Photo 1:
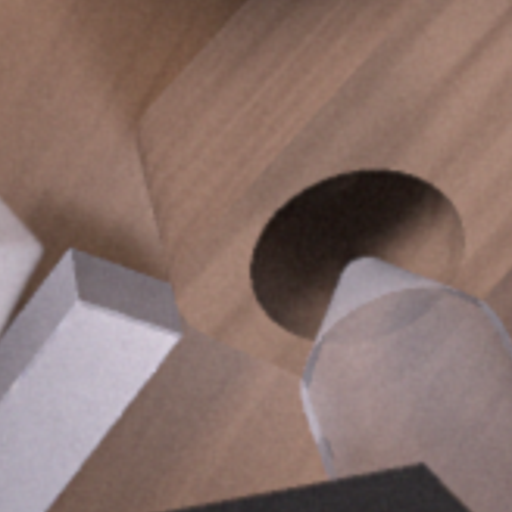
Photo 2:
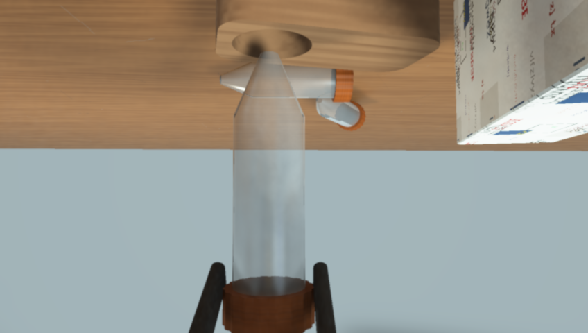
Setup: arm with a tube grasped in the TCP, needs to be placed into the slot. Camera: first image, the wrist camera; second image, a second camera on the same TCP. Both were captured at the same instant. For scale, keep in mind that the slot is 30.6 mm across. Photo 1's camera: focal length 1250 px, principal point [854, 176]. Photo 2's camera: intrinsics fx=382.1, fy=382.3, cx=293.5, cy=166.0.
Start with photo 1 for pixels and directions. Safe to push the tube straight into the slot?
Yes. It's lined up and straight, so push it straight in.
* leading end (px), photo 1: [365, 277]
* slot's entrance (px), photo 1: [362, 258]
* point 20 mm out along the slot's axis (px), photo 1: [397, 334]
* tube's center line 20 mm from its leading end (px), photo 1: [400, 354]
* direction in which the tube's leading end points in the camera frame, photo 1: [-0.52, -0.47, 0.71]
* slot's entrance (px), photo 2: [272, 45]
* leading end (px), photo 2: [269, 54]
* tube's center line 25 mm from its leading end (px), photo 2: [269, 119]
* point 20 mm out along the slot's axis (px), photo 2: [272, 97]
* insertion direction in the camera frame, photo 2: [0.00, -1.00, 0.05]
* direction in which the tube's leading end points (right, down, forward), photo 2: [0.00, -1.00, 0.06]
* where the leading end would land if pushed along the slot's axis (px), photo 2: [269, 45]
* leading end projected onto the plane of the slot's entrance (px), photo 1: [359, 265]
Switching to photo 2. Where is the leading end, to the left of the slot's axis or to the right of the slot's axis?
left
